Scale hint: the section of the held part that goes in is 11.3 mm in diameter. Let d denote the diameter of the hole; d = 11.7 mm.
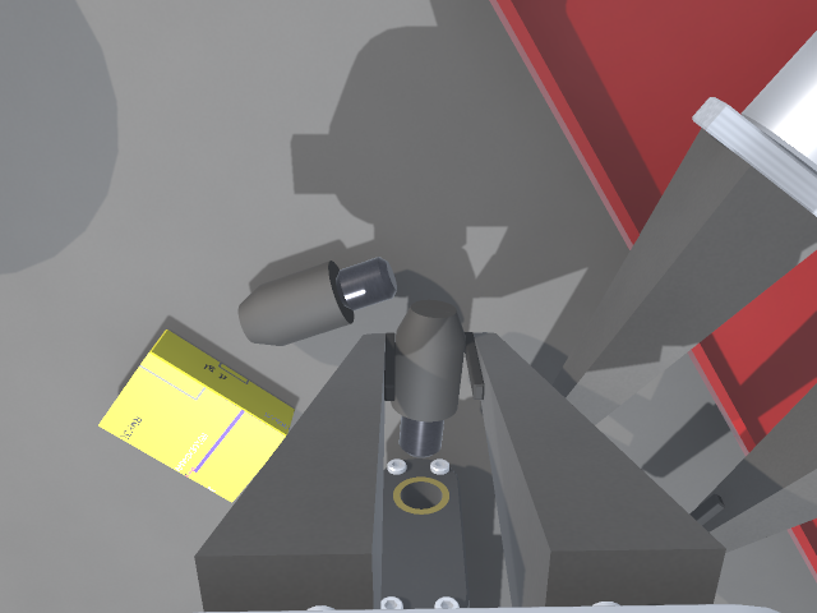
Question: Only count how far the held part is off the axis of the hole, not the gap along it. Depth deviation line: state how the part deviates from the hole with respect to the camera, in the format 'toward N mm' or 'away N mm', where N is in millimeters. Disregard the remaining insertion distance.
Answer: toward 2 mm
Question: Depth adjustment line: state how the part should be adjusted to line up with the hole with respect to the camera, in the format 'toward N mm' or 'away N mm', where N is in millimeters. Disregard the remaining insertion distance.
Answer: away 2 mm
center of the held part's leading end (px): [419, 449]
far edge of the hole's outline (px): [421, 481]
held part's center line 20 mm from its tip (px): [426, 383]
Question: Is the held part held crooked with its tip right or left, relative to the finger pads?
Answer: left
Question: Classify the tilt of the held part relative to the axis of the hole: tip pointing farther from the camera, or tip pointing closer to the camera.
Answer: closer
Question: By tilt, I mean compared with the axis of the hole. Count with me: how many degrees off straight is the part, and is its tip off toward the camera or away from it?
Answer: 2 degrees, toward the camera.
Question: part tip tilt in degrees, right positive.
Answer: -5
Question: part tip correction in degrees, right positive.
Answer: 5
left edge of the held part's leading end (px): [404, 448]
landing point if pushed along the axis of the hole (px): [419, 498]
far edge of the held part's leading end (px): [419, 440]
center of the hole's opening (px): [421, 495]
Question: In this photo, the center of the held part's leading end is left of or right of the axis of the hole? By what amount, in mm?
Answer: 0 mm
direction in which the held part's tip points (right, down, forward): [-0.08, 0.92, 0.39]
